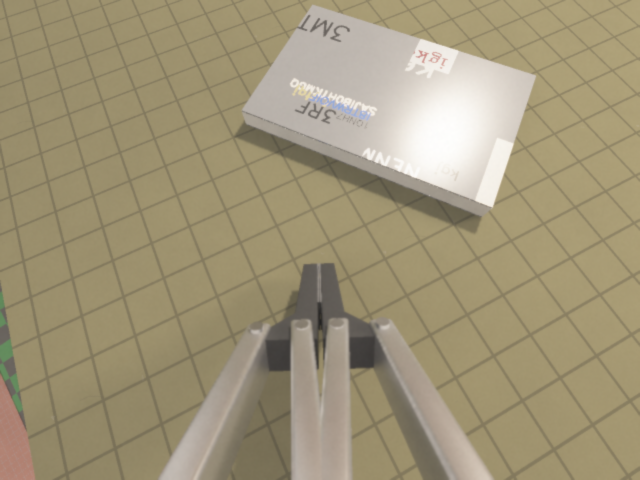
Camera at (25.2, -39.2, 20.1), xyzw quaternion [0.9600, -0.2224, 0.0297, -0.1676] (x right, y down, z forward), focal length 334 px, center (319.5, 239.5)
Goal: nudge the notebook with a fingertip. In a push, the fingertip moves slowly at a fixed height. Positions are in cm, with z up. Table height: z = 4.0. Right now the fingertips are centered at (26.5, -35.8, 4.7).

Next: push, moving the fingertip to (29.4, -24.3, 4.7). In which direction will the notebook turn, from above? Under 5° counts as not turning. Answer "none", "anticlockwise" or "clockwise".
clockwise

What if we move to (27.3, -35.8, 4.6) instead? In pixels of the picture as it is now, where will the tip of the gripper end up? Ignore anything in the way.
(333, 269)

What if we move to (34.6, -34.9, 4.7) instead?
(454, 191)
